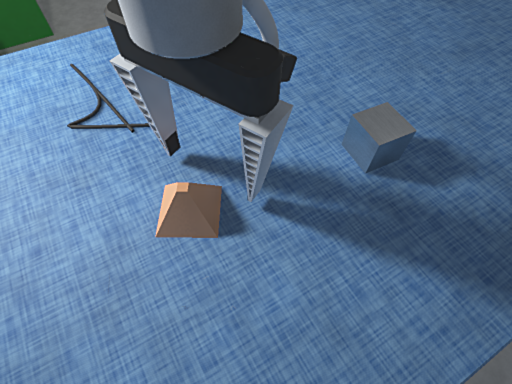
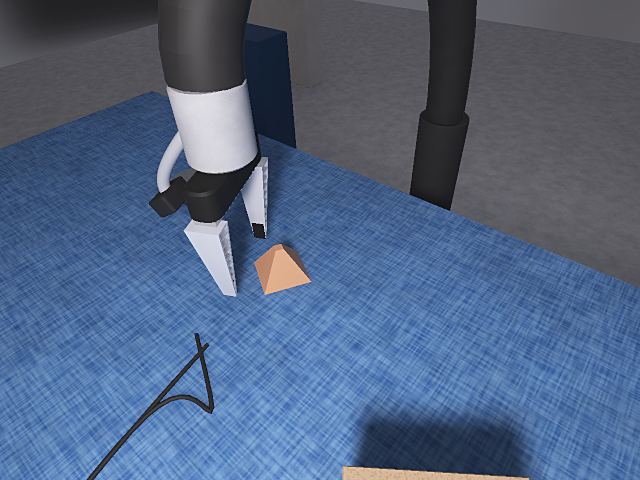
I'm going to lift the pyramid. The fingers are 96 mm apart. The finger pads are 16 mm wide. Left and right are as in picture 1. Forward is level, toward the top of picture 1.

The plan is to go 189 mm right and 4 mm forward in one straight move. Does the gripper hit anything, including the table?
Yes
